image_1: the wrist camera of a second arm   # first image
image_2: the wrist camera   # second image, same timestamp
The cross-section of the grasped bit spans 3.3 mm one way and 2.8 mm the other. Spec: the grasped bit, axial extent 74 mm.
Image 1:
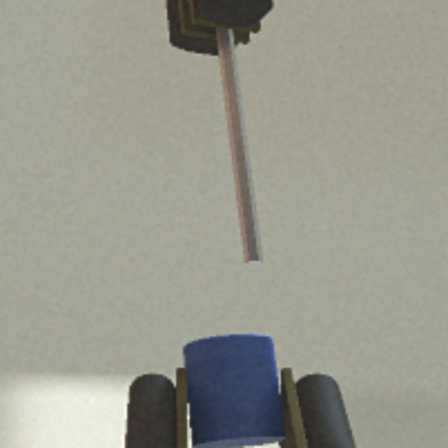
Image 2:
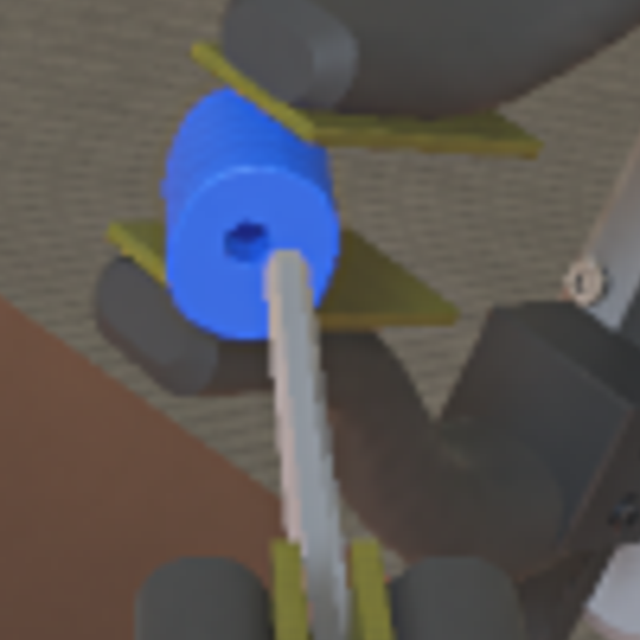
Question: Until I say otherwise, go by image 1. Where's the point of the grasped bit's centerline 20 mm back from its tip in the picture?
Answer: (240, 156)
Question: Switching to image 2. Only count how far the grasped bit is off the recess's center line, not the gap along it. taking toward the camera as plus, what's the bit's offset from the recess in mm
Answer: +5 mm
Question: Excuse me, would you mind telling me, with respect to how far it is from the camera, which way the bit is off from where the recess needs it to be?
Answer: Too near the camera
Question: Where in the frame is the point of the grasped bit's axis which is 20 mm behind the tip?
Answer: (300, 406)
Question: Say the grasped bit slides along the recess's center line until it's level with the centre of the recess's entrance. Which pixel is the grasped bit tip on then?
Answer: (278, 186)
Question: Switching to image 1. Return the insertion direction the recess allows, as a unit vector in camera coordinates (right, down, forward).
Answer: [0.09, 0.90, -0.43]
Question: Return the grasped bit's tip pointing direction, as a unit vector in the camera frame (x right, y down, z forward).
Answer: [0.09, 0.90, -0.43]
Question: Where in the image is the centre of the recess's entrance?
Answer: (231, 343)
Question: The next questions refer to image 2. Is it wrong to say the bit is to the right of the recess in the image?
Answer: No
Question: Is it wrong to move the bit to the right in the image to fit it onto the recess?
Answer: Yes
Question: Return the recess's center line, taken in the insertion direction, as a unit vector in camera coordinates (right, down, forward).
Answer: [0.01, -0.29, 0.96]
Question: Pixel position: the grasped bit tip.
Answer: (286, 267)
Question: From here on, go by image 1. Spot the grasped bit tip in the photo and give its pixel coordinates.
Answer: (254, 262)
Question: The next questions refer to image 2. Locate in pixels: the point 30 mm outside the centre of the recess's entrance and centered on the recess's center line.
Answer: (263, 445)
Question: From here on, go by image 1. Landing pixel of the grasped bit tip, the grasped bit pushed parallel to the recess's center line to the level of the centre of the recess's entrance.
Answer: (264, 340)
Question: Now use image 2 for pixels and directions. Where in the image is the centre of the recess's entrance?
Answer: (248, 244)
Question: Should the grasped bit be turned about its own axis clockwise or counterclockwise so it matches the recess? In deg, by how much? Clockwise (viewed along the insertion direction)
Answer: Unclear from this view: somewhere between 46 deg clockwise and 10 deg clockwise. I'd look again from closer, or from another side.
